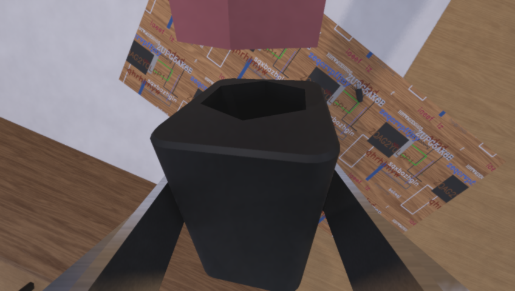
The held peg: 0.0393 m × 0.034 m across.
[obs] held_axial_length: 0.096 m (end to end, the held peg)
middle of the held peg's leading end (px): (251, 40)
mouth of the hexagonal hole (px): (256, 95)
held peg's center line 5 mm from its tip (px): (251, 18)
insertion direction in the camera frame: [0.02, 0.82, 0.57]
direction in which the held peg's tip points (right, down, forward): [-0.02, 0.82, 0.58]
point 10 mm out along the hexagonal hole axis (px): (255, 66)
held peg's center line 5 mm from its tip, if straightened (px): (251, 18)
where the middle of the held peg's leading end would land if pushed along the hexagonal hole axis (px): (253, 101)
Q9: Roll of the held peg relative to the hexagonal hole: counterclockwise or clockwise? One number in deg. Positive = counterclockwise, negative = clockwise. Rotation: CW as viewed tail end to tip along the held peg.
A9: 0
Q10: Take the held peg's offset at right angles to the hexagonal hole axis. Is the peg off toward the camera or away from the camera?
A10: toward the camera
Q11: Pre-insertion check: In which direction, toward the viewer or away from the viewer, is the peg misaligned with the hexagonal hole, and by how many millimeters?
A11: Toward the viewer, 5 mm
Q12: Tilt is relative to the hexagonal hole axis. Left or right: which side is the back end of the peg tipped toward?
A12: Right
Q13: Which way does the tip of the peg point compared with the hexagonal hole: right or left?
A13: Left
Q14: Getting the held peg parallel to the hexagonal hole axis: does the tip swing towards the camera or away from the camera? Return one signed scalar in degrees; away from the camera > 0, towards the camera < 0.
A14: 0
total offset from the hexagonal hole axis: 6 mm
